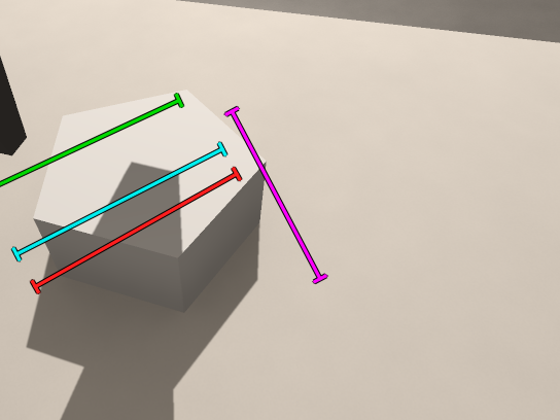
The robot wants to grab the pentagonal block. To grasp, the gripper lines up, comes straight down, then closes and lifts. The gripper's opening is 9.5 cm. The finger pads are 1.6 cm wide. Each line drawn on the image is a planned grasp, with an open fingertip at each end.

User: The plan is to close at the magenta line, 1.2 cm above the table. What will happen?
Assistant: It slips out as the fingers close.
